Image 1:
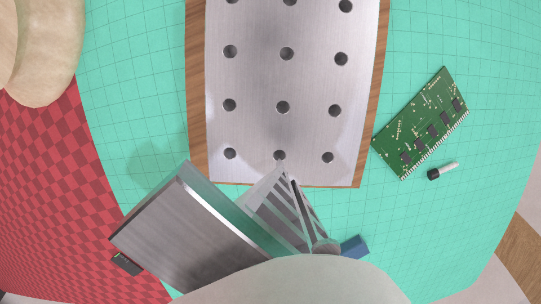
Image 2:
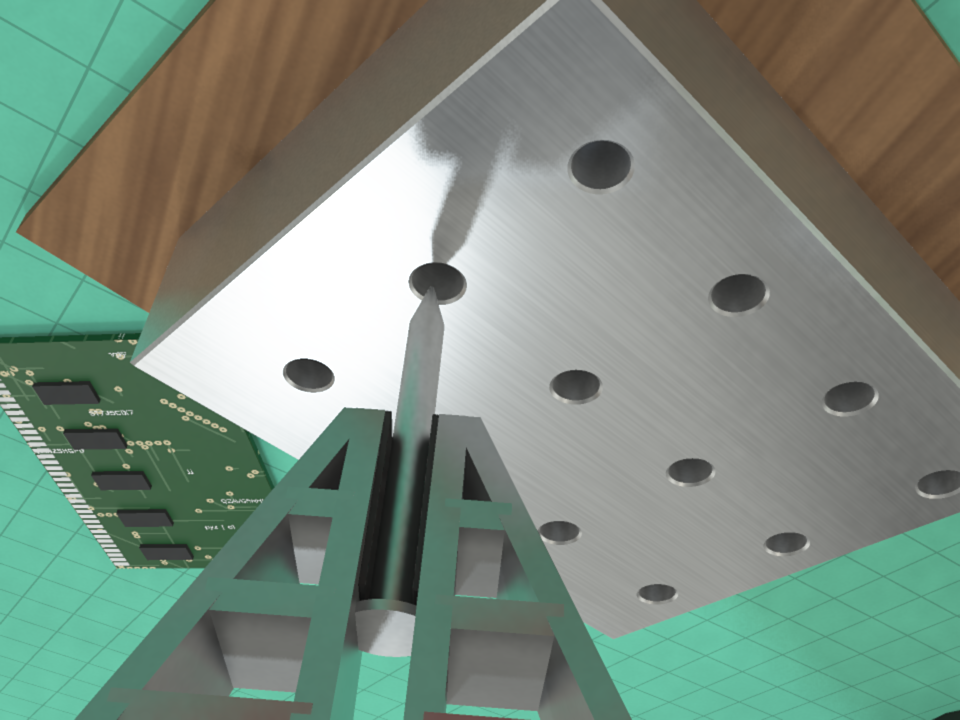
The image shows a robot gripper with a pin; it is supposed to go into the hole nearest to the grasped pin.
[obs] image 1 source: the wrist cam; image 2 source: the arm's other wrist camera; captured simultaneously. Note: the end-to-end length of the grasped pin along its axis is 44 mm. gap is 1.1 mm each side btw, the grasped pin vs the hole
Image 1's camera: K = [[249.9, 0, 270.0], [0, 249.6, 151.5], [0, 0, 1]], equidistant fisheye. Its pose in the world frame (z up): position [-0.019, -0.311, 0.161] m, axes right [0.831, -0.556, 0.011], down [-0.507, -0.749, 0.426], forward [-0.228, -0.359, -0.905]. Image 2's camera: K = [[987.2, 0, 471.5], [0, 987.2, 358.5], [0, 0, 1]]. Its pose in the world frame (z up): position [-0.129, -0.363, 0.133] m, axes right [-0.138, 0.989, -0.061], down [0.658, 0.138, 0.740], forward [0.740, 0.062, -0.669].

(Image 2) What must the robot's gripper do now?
It's lined up and straight, so push it straight in.
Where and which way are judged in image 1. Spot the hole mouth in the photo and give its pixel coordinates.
[279, 155]
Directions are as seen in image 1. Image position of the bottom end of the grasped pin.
[279, 158]
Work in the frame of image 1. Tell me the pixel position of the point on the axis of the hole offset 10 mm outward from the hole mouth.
[280, 165]
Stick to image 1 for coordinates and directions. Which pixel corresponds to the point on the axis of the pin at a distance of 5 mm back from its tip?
[279, 163]
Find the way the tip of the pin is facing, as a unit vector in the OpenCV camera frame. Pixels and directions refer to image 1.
[-0.01, -0.43, 0.90]
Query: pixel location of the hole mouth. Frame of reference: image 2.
[437, 284]
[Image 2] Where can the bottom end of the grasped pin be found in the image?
[431, 288]
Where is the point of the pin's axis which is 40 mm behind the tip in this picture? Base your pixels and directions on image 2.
[393, 589]
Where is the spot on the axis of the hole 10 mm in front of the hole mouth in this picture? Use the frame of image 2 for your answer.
[430, 344]
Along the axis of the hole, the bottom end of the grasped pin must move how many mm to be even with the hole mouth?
1.4 mm
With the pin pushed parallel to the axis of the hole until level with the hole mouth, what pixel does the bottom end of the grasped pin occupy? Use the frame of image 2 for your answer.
[432, 280]
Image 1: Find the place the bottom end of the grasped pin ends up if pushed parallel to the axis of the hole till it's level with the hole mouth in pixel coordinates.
[279, 157]
